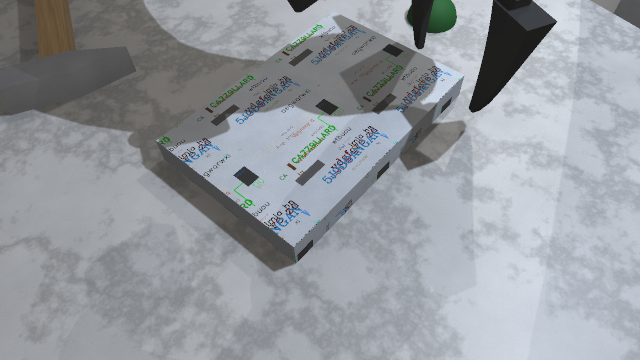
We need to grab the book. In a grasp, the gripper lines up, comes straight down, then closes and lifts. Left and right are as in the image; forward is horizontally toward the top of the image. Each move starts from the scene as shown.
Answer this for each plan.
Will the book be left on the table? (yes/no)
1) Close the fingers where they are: yes
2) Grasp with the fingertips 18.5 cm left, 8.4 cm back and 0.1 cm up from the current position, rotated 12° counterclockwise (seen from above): yes
